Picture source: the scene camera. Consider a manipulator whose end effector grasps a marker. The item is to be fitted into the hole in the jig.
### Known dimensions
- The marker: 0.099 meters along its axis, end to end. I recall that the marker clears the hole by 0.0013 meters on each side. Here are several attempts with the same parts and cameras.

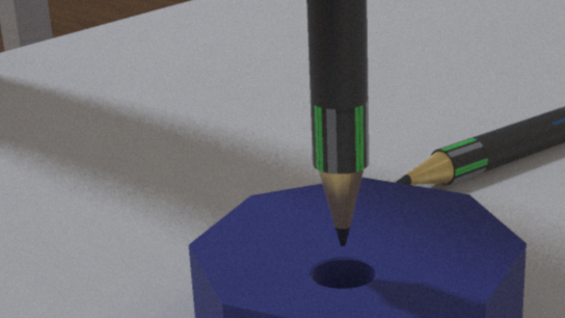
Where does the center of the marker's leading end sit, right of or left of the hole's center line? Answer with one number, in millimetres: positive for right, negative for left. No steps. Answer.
0
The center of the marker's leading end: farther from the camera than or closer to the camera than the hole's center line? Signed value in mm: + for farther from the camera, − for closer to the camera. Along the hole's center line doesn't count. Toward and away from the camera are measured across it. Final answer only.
0
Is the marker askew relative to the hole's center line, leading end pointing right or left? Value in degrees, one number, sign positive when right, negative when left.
0
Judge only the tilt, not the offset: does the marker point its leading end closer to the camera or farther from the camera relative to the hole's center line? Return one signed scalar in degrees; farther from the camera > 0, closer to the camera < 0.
0

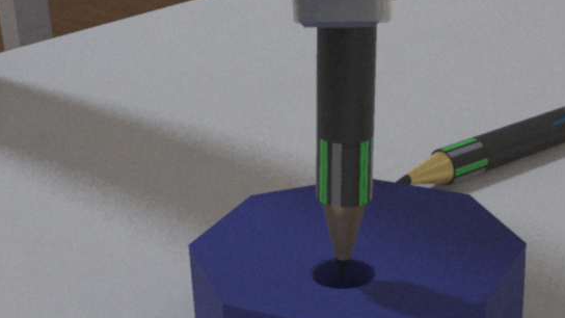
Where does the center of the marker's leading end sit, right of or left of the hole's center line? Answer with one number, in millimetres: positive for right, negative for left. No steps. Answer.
0
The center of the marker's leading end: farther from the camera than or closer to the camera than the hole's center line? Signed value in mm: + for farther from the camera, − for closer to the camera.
-2
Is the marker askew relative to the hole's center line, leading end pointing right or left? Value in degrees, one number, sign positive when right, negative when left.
-2
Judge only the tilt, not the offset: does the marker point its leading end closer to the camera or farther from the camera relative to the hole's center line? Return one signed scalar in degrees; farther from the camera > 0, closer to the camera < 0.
0

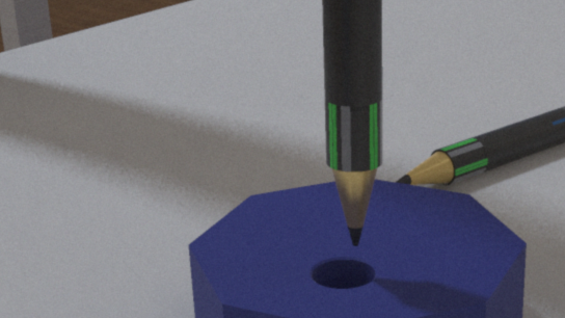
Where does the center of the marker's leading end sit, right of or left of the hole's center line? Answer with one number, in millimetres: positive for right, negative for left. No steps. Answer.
3
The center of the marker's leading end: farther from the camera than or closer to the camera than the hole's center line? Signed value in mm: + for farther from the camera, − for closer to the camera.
0
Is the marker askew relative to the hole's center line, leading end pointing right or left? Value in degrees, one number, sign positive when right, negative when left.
0
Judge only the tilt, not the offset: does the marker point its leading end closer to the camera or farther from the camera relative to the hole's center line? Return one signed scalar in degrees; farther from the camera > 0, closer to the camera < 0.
-2

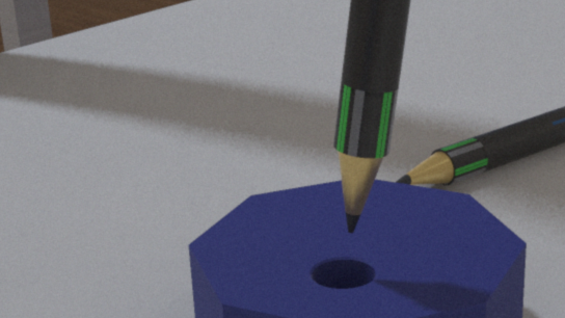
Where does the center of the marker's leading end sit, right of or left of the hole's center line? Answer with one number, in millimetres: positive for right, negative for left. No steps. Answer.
2
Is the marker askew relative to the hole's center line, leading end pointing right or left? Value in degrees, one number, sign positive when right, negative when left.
-8
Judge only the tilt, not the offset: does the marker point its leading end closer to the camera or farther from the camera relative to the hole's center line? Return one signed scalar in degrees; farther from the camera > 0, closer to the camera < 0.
-3

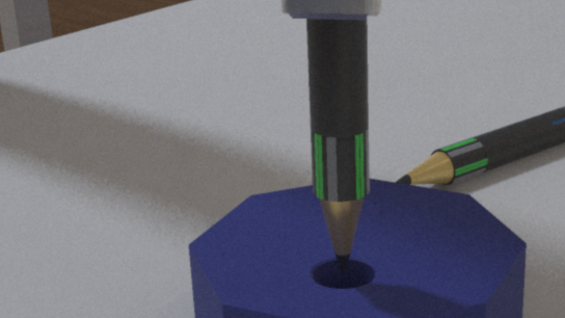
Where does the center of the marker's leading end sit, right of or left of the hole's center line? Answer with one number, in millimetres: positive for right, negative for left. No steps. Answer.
0
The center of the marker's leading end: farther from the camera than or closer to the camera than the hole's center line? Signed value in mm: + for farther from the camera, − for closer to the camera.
-4
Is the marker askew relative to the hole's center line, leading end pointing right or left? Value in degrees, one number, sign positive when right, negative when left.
0
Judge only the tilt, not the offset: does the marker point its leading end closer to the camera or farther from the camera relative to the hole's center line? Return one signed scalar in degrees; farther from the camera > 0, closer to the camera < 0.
0
